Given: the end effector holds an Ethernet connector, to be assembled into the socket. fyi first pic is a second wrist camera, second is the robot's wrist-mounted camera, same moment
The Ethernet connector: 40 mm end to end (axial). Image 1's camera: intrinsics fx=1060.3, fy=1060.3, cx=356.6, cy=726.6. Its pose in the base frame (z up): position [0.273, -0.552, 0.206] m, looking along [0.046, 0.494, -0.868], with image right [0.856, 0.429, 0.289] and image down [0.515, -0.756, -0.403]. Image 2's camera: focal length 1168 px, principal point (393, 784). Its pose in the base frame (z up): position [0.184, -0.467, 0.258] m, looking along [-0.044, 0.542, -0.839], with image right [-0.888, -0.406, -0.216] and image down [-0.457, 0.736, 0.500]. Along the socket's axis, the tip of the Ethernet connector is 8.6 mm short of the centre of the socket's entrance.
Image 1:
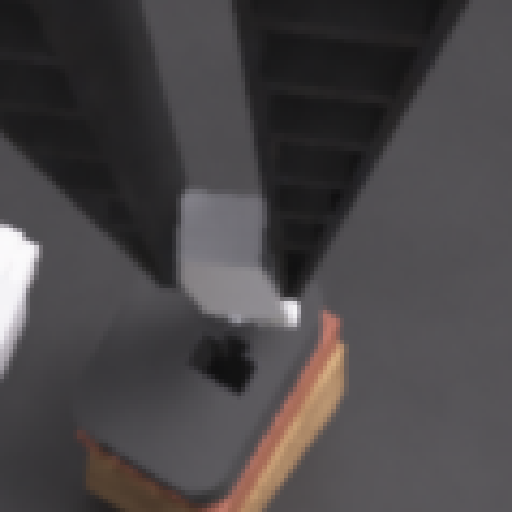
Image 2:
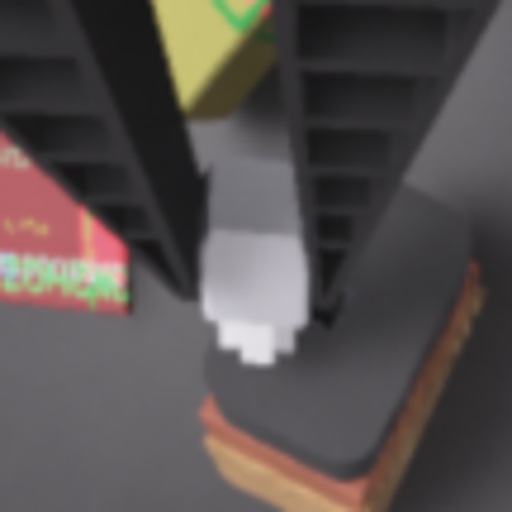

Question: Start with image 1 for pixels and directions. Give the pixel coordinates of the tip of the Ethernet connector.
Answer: (264, 305)
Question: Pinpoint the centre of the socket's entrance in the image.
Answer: (222, 364)
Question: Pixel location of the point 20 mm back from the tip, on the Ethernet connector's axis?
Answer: (245, 271)
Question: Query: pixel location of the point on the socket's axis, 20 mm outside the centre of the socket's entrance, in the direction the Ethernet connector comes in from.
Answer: (210, 329)
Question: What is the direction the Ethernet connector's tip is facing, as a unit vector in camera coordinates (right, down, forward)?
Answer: [0.07, -0.13, 0.99]
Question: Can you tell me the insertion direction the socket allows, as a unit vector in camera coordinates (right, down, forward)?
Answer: [-0.03, -0.05, 1.00]
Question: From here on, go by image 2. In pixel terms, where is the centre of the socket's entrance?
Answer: (309, 295)
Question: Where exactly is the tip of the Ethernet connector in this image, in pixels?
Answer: (258, 329)
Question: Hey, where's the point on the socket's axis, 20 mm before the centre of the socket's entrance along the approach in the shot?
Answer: (302, 246)
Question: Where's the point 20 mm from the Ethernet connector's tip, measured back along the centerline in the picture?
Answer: (257, 270)
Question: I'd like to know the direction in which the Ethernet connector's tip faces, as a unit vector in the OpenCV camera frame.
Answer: [-0.11, 0.04, 0.99]
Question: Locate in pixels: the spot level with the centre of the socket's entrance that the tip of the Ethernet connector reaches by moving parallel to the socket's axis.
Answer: (262, 346)
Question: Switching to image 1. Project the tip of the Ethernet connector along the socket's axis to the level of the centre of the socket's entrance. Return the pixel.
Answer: (267, 321)
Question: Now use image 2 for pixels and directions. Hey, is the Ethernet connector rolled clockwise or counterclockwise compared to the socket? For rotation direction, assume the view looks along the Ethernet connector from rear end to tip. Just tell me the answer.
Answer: Counterclockwise
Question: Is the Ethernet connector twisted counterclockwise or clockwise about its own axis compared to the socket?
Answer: Counterclockwise
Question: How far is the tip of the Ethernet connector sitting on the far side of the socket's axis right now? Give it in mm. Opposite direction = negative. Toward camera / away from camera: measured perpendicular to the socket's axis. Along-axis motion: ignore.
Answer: -6.9
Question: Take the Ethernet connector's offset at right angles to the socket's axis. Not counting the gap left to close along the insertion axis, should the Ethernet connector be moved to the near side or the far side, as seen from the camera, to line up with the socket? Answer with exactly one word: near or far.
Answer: far
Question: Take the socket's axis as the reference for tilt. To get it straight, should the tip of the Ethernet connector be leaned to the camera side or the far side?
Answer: Lean it 4° to the far side.
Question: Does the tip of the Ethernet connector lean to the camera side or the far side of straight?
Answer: It leans to the camera side, by 4°.
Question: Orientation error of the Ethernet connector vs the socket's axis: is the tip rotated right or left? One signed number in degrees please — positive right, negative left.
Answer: -6
